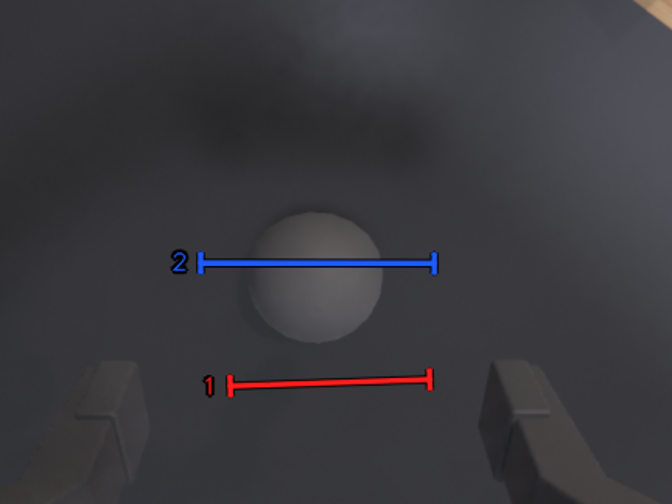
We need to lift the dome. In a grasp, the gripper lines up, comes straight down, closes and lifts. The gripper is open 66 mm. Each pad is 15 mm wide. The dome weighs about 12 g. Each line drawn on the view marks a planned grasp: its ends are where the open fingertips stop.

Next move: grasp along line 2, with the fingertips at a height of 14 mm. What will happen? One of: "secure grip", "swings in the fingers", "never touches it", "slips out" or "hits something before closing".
slips out
